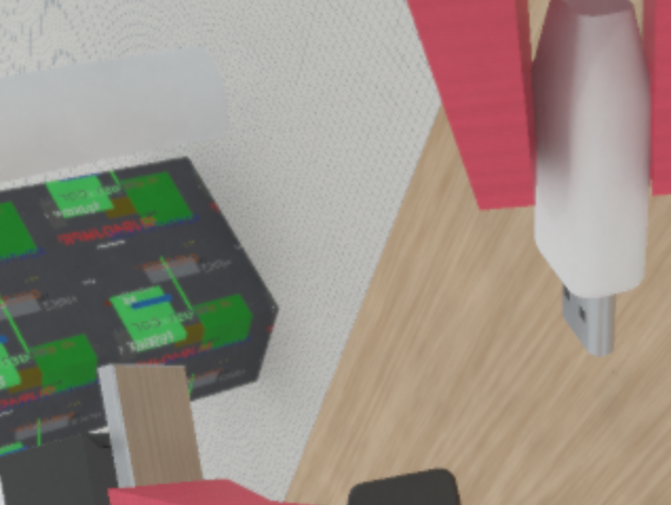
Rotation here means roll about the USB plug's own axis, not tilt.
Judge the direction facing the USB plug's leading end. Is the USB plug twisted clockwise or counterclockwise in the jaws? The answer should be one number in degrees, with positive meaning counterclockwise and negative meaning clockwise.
-21

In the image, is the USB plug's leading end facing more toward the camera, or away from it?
away
